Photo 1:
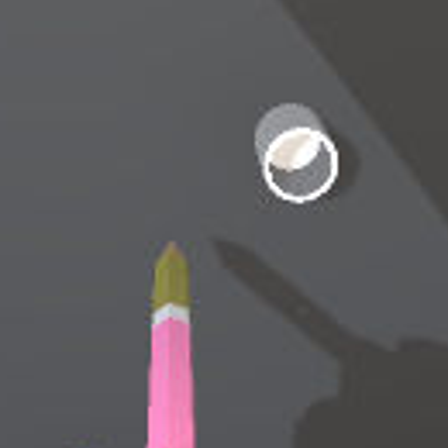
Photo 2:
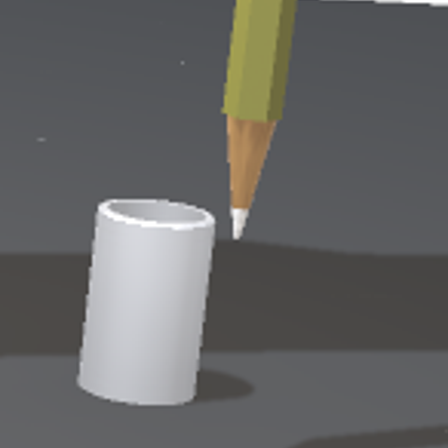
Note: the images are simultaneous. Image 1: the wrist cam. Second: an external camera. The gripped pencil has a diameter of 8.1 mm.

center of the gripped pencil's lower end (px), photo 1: [172, 243]
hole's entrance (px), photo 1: [300, 165]
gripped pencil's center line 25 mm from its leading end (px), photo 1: [172, 280]
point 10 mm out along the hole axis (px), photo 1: [305, 177]
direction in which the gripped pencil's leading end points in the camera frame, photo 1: [0.00, -0.43, 0.90]
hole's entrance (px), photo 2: [157, 211]
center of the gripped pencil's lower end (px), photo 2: [236, 237]
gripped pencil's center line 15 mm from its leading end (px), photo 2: [249, 132]
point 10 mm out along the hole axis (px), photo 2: [164, 146]
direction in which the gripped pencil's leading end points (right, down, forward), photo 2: [-0.09, 0.96, 0.25]
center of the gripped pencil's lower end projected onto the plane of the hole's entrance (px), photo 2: [232, 268]
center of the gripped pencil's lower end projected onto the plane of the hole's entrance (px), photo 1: [172, 238]
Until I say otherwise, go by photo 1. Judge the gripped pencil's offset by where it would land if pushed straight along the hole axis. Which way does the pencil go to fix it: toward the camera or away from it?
Toward the camera, 11.2 mm.
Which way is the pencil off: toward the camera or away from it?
Away from the camera, 11.2 mm.
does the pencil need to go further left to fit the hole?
no
